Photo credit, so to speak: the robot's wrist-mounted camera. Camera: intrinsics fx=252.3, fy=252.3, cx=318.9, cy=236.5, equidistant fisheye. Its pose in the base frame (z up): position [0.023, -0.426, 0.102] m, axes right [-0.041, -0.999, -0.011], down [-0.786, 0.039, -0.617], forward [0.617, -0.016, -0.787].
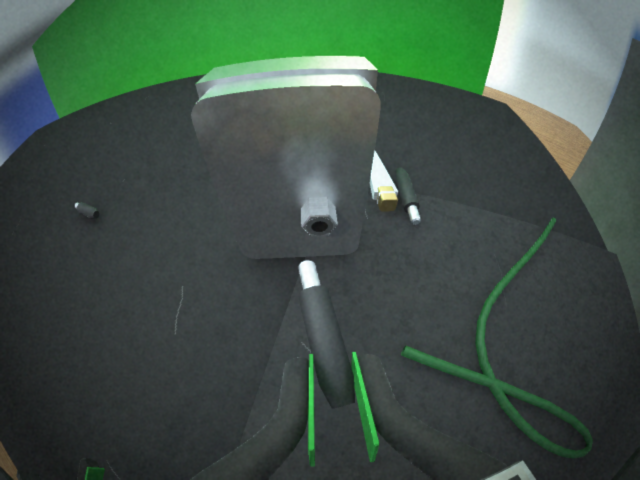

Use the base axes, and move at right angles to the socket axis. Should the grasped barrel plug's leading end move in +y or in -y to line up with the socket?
-y
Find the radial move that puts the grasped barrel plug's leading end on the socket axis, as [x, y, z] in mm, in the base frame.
[0.1, -5.2, 2.3]
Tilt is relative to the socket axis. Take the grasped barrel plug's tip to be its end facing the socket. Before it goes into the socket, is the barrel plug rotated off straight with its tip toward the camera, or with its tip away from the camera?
It's rotated with its tip away from the camera.
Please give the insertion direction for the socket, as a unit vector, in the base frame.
[1.00, 0.01, 0.00]
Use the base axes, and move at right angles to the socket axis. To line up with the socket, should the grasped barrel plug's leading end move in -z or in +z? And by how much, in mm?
+z, 2 mm
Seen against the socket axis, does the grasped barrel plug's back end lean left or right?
Right
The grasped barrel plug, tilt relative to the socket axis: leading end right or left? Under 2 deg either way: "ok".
Left
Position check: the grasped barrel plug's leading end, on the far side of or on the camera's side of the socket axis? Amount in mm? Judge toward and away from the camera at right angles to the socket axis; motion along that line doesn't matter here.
Far side, 2 mm
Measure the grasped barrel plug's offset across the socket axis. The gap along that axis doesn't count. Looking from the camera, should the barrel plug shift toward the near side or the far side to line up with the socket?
Near side
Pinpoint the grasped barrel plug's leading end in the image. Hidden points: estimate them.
[306, 264]
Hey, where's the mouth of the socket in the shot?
[319, 226]
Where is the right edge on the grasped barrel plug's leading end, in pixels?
[311, 262]
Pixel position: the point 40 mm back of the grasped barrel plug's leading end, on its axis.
[338, 387]
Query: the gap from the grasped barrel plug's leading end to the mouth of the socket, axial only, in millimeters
14 mm
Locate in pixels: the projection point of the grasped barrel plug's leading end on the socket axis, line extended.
[321, 259]
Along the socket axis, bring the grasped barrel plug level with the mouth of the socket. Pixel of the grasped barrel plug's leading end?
[305, 231]
